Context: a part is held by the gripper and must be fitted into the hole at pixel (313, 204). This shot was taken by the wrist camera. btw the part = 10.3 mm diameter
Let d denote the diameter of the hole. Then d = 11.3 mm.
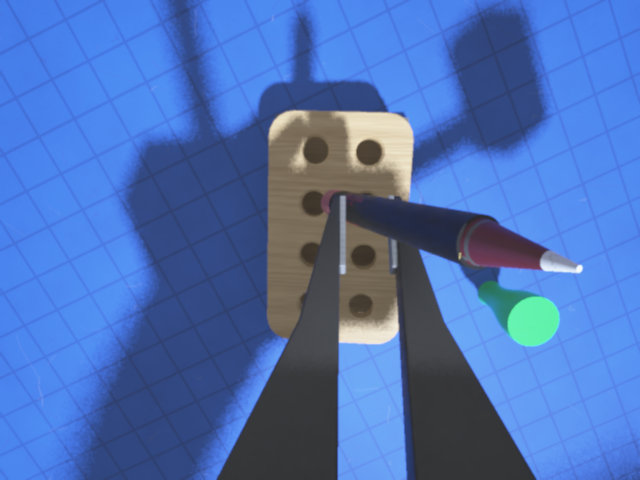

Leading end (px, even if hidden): (332, 202)
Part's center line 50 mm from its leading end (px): (396, 219)
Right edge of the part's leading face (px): (342, 202)
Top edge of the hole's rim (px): (313, 191)
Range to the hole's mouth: 16.6 cm
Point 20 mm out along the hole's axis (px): (309, 208)
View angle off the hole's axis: 6°
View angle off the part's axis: 20°
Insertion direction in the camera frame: [0.06, -0.17, 0.98]
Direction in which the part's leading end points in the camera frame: [-0.30, -0.18, 0.94]
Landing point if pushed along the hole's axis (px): (333, 199)
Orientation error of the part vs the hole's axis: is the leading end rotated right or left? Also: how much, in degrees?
Left, 21°
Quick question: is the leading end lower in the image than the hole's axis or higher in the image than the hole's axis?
Higher
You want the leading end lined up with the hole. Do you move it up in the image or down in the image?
Down
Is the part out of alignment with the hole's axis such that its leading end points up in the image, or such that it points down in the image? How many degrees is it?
Up, 1°
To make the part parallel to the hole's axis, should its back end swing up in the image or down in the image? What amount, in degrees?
Up, 1°
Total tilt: 21°
